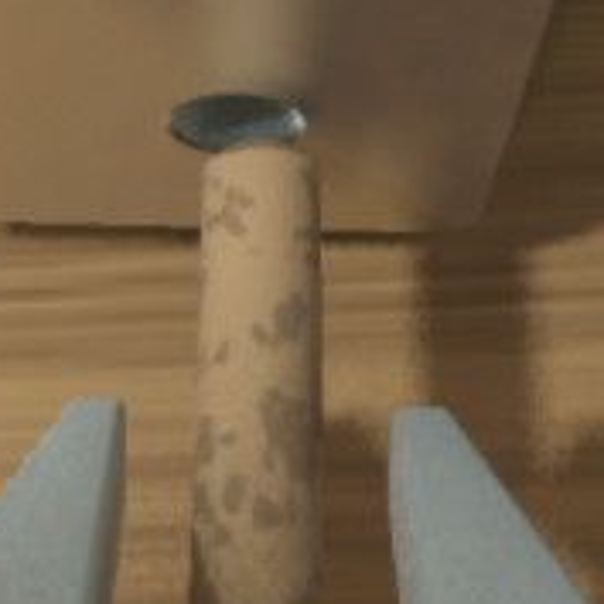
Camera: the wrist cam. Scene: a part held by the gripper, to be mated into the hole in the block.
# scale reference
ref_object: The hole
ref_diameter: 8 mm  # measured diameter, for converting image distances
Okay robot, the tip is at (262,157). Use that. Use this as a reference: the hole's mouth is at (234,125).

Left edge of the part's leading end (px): (221,156)
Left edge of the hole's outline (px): (170,124)
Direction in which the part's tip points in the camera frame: [0.02, -0.87, 0.49]
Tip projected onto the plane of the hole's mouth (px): (262,141)
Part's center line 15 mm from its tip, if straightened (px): (258,389)
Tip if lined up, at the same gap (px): (234,142)

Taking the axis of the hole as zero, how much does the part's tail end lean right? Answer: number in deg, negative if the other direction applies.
0

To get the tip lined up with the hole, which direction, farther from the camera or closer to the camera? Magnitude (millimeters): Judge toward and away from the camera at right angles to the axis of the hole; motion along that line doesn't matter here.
2.2 mm closer
